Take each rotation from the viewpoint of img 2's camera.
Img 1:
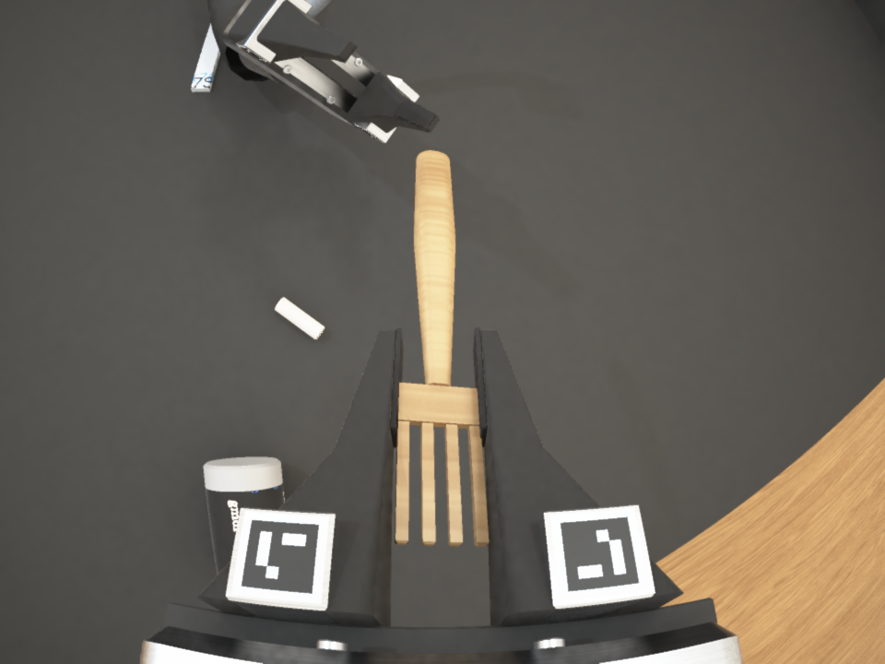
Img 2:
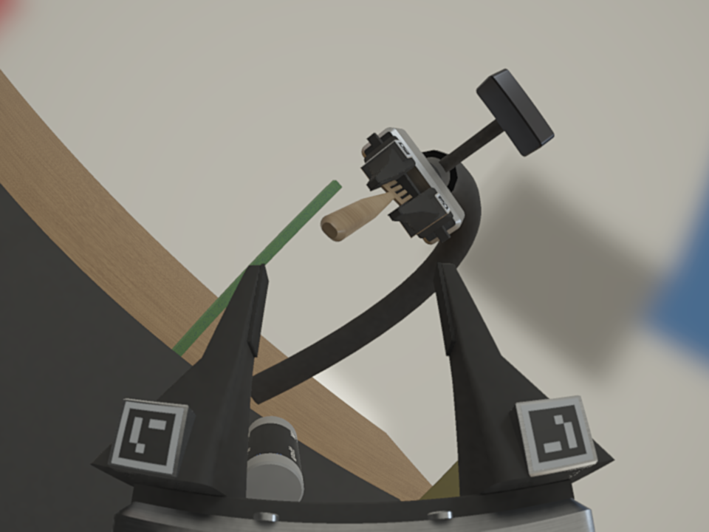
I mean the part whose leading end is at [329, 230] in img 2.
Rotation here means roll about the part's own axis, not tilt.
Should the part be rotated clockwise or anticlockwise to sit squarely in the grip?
Clockwise

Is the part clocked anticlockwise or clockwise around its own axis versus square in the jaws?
Anticlockwise

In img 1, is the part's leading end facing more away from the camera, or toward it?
Away
